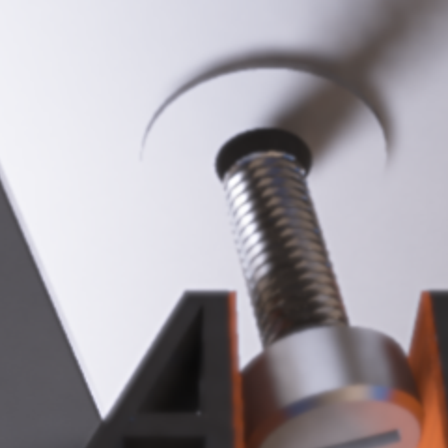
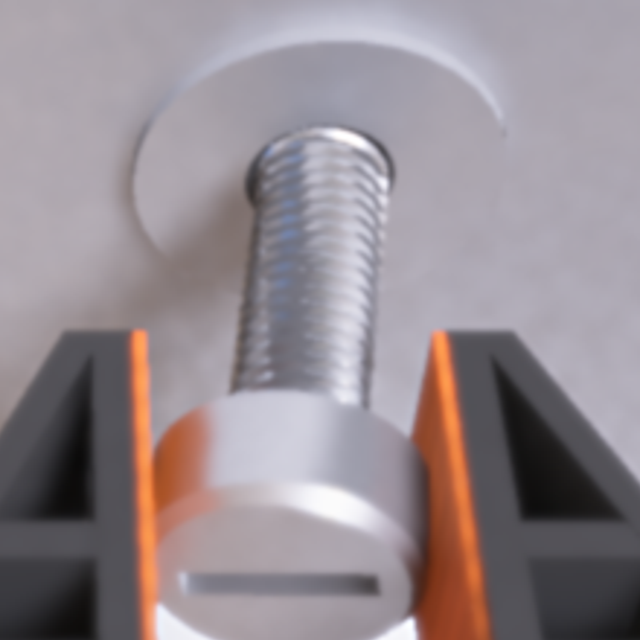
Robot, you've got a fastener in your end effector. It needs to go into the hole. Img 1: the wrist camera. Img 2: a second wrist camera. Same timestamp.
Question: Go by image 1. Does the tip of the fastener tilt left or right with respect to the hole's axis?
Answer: left
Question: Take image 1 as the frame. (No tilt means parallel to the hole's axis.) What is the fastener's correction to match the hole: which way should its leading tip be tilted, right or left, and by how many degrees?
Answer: Right, 9 degrees
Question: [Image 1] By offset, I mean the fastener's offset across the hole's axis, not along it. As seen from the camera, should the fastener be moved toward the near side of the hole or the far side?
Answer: near
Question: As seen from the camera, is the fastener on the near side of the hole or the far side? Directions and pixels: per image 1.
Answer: far
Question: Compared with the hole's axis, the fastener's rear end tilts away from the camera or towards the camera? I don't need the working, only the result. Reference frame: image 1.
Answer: away
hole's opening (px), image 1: (263, 163)
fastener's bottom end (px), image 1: (262, 179)
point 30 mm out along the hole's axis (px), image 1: (279, 426)
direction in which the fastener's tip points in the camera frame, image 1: [-0.16, -0.78, 0.61]
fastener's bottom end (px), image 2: (323, 172)
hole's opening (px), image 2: (319, 180)
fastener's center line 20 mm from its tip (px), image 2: (296, 425)
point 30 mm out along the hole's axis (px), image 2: (364, 585)
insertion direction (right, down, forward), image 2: [0.00, -0.78, 0.62]
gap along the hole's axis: 0.7 mm
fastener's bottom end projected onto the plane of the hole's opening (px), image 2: (322, 164)
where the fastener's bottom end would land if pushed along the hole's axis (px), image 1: (262, 174)
